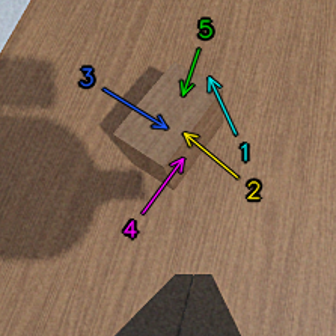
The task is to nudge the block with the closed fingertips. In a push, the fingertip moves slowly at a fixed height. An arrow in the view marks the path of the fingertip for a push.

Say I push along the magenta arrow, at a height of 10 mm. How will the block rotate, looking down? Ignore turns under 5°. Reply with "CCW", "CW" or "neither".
CCW
